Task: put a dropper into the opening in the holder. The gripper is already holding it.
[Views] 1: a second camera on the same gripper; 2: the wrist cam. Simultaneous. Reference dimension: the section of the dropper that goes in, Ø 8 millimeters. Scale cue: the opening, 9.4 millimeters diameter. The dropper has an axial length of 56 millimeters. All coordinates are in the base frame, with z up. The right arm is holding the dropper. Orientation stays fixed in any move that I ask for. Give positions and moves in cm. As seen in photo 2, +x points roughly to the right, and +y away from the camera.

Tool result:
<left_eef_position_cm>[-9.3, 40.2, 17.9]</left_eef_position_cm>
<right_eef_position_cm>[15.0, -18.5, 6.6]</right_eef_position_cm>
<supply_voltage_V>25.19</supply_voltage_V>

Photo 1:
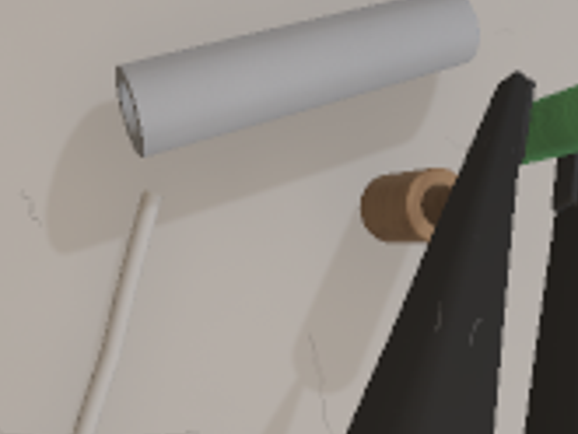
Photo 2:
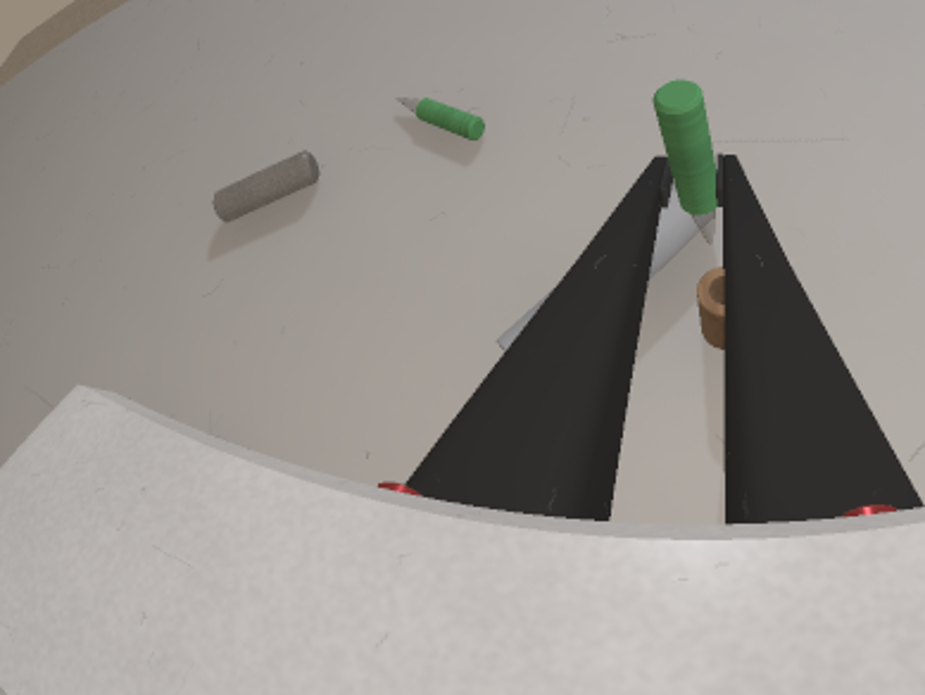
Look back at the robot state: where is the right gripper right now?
[15.0, -18.5, 6.6]

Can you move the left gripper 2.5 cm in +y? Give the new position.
[-9.3, 42.7, 17.9]
